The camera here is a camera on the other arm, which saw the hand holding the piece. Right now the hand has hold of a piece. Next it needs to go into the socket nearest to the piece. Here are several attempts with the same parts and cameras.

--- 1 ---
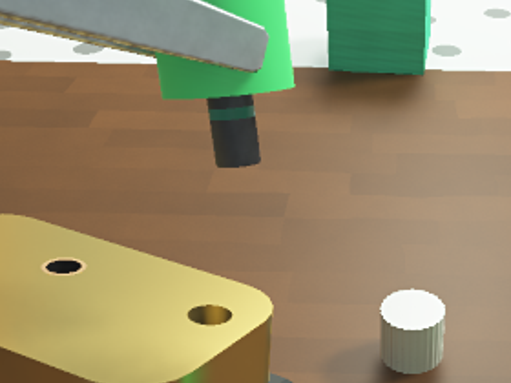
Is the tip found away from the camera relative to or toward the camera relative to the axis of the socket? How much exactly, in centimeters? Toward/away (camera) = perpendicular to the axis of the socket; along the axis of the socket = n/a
0.0 cm
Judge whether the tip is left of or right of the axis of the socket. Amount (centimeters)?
right, 0.4 cm
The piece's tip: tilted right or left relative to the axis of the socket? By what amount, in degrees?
right, 9°
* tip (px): (238, 164)
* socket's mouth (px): (209, 314)
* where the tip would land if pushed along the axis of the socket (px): (233, 315)

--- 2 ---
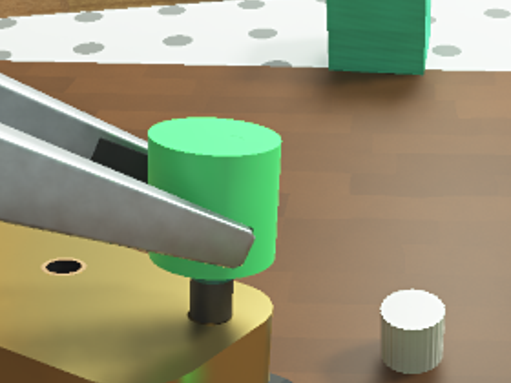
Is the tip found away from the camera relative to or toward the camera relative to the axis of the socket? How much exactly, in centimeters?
0.0 cm
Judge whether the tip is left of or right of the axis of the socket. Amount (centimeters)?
0.0 cm
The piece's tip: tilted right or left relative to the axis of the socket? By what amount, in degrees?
0°
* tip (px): (211, 314)
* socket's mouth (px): (209, 314)
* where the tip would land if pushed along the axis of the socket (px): (211, 315)

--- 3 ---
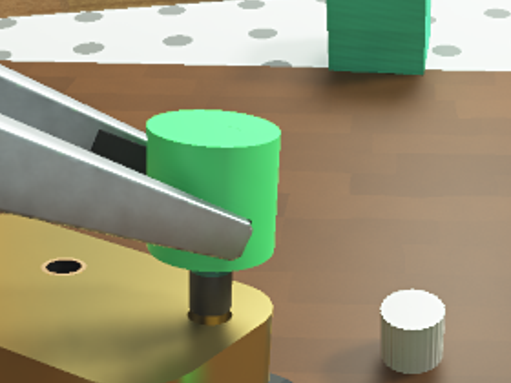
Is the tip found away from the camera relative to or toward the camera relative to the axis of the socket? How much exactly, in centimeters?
0.0 cm
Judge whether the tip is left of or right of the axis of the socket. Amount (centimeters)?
0.0 cm
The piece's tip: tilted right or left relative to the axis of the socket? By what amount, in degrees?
0°
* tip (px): (210, 307)
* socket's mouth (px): (209, 314)
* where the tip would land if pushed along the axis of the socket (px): (209, 314)

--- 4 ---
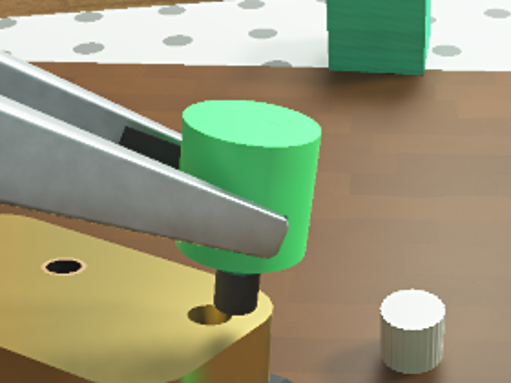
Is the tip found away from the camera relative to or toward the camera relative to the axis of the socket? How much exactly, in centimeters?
toward, 0.6 cm
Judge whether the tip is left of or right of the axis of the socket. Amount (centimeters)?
right, 0.4 cm
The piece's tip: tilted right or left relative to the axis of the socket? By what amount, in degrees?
left, 3°
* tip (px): (235, 305)
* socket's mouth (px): (209, 314)
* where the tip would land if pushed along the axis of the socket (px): (234, 330)

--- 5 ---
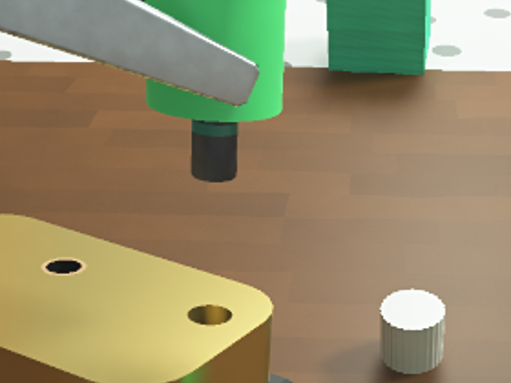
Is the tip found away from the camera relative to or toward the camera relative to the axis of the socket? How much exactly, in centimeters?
0.0 cm
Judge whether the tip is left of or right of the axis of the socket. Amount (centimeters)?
0.0 cm
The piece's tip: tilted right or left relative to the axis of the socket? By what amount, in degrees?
right, 1°
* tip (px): (214, 175)
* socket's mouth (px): (209, 314)
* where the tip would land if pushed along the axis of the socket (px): (210, 314)

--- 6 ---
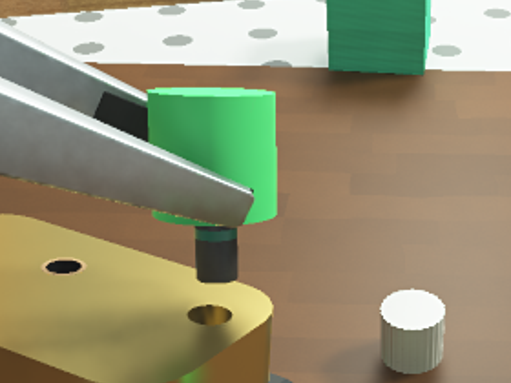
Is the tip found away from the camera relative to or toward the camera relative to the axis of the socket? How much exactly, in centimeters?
away, 0.3 cm
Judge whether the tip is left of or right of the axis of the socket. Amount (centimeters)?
right, 0.1 cm
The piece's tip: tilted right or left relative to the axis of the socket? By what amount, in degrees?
right, 3°
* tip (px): (217, 278)
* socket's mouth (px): (209, 314)
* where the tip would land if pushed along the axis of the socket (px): (216, 307)

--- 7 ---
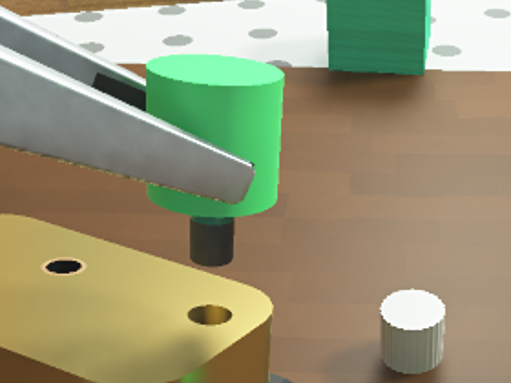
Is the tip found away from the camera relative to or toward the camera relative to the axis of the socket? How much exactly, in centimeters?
0.0 cm
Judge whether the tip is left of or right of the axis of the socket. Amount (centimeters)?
0.0 cm
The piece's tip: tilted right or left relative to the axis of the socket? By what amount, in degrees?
0°
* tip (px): (211, 258)
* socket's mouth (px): (209, 314)
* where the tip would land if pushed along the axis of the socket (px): (209, 315)

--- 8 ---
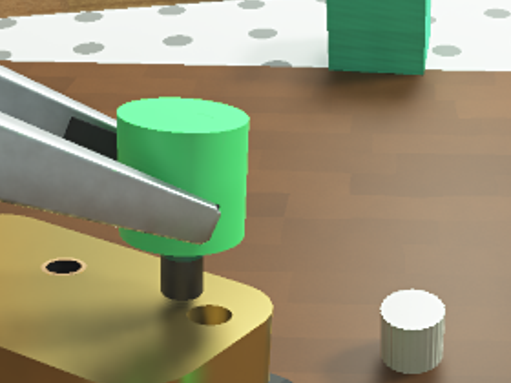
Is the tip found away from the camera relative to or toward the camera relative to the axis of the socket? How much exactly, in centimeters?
away, 0.5 cm
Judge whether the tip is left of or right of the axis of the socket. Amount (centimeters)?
left, 0.5 cm
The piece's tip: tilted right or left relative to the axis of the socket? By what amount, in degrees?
0°
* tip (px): (182, 292)
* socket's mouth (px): (209, 314)
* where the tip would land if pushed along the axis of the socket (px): (182, 301)
